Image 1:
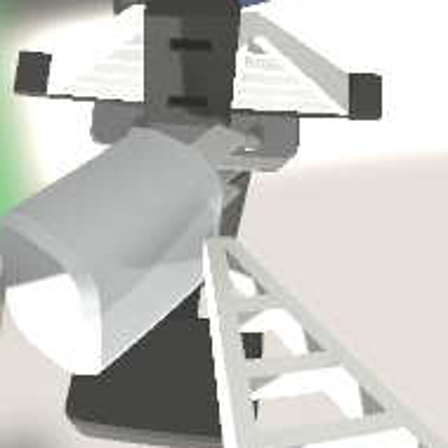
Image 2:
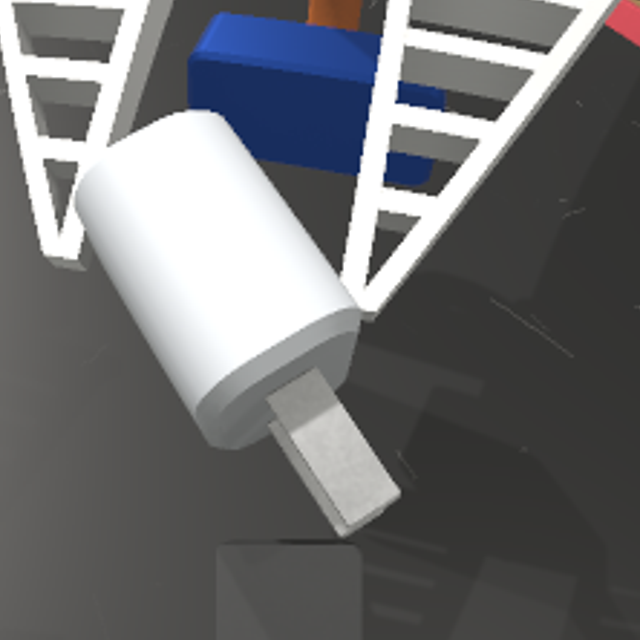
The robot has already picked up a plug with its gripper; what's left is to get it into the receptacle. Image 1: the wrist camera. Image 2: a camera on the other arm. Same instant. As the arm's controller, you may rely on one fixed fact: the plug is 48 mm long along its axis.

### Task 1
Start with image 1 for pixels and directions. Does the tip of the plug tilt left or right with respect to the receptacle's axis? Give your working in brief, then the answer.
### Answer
Tip at (229, 158)
30 mm back along its center line: (124, 243)
If it were straight, that would be at (220, 285)
The difference has a component of 101.1 px left
At about 6.28 px/mm, that's 101.1 / 6.28 = 16.1 mm
Its tail end leans asin(16.1 / 30) = 32° that way, so its tip points right
Answer: right

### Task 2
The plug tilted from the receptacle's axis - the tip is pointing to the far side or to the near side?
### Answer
far side

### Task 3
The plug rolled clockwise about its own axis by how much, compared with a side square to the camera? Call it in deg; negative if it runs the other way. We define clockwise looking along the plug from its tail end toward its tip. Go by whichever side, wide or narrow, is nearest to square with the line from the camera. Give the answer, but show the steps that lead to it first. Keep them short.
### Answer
Across its tip, its midline runs from (216, 152) to (243, 164)
Square to the camera, that would run from (218, 146) to (240, 171)
So it's rolled about 34° counterclockwise
Answer: -34

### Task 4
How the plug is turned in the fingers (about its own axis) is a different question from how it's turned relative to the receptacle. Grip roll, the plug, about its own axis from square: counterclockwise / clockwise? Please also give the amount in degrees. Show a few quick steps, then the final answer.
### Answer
Across its tip, its midline runs from (216, 152) to (243, 164)
Square in the fingers, that would run from (216, 152) to (243, 165)
So it's rolled about 1° counterclockwise
Answer: counterclockwise, 1°

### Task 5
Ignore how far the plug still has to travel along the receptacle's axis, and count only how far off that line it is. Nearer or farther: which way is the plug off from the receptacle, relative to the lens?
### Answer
Farther

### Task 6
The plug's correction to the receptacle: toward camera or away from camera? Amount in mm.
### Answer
Toward camera, 17.2 mm.
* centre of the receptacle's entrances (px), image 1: (189, 74)
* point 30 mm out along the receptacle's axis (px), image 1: (171, 195)
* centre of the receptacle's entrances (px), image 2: (289, 541)
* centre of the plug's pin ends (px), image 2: (369, 519)
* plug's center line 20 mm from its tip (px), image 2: (272, 371)
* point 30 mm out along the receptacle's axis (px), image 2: (289, 318)
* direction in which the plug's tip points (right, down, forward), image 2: [0.53, 0.80, -0.29]
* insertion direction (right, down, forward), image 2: [0.00, 0.97, -0.24]
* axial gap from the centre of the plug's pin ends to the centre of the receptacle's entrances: 2.9 mm
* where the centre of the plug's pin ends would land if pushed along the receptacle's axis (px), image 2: (369, 546)
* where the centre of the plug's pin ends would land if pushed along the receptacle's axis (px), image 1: (230, 148)
